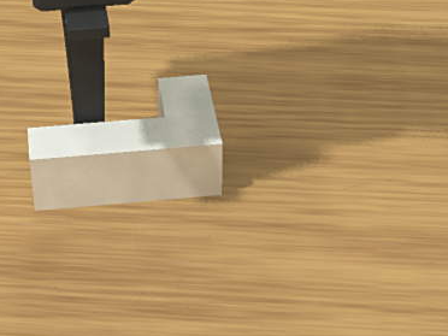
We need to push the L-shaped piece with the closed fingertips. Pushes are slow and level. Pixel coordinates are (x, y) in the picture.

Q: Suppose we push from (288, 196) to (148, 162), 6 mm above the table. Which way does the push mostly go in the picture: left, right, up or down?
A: left

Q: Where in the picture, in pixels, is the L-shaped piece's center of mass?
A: (141, 150)

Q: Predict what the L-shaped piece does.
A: It slides along with almost no turn.
